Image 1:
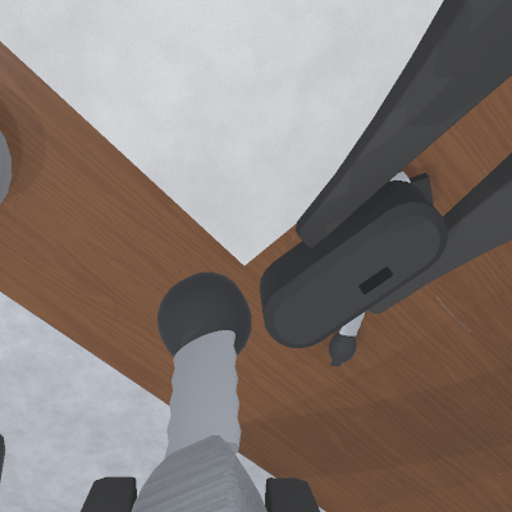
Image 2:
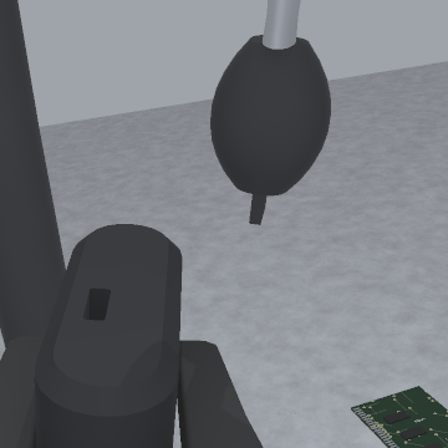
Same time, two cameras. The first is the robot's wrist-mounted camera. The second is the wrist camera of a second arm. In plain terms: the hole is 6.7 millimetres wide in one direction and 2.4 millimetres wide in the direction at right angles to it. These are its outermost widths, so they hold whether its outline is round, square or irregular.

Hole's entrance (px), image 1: (375, 280)
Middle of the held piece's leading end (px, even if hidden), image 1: (205, 286)
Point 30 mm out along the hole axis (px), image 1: (412, 358)
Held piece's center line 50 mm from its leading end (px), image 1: (202, 441)
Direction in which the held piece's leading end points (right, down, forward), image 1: [-0.01, -0.52, 0.86]
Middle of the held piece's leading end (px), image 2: (257, 216)
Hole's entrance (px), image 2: (97, 303)
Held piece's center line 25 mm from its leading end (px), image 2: (279, 35)
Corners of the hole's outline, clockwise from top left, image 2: (90, 287), (111, 289), (104, 321), (82, 319)
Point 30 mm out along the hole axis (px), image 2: (102, 27)
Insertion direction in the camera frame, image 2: [-0.03, 0.90, 0.44]
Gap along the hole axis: 0.3 mm
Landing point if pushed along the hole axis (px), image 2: (256, 218)
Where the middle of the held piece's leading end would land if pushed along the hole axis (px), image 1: (205, 285)
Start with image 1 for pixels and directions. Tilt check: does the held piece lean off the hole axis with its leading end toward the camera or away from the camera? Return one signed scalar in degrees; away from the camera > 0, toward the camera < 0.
0
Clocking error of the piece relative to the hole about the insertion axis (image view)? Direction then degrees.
CW 11 deg
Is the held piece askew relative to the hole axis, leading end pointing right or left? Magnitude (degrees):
0°
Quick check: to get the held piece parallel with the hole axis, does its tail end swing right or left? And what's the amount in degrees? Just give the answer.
0°
